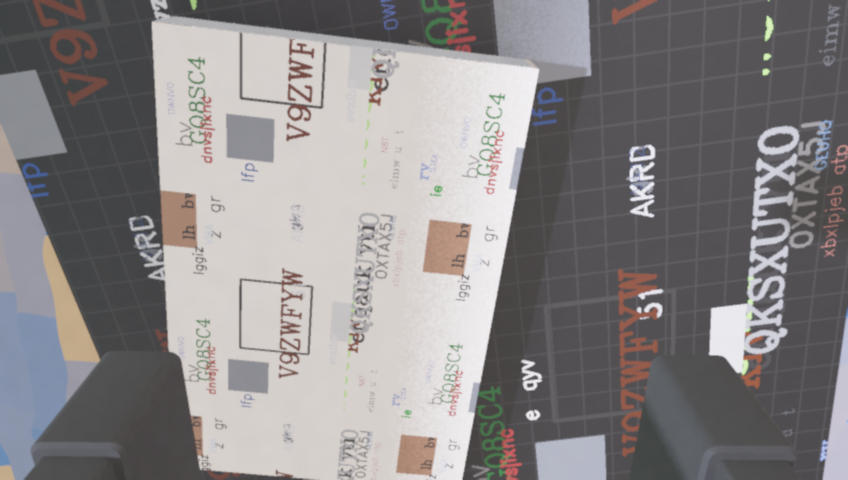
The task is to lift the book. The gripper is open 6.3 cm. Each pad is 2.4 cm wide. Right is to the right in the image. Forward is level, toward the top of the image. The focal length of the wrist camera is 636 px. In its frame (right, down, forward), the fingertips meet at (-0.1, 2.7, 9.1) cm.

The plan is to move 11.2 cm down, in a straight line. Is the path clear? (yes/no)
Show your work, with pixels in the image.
Path of the gripper's tip: (416, 430) to (418, 179)
Height above the table: 17.5 cm to 6.3 cm
Nothing is in the way.
Answer: yes

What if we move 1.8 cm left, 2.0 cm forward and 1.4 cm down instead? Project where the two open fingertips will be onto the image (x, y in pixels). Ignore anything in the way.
(82, 258) and (505, 261)

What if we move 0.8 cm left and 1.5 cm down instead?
(173, 366) and (556, 368)

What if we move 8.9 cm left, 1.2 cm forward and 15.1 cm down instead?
(76, 110) and (256, 112)

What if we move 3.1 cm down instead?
(248, 316) and (584, 318)
